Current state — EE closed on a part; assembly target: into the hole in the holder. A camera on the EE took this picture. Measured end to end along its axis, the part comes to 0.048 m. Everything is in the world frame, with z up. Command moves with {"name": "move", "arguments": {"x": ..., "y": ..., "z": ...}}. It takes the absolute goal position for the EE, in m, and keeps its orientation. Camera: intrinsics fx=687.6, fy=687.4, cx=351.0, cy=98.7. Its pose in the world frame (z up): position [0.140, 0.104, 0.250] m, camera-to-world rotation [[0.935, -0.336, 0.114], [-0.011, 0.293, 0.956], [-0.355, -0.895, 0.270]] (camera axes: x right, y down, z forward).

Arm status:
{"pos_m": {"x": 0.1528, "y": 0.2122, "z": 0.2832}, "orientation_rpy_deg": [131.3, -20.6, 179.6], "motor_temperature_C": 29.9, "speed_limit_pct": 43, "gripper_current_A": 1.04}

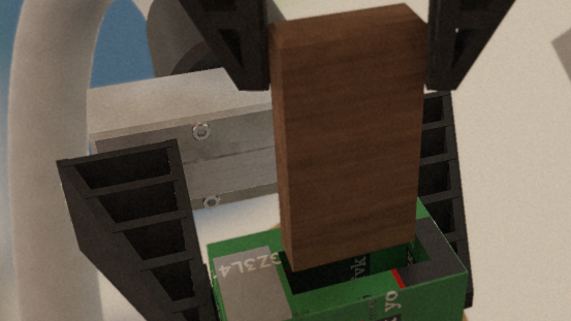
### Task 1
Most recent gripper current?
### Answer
1.04 A
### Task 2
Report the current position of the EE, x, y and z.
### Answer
{"x": 0.1528, "y": 0.2122, "z": 0.2832}
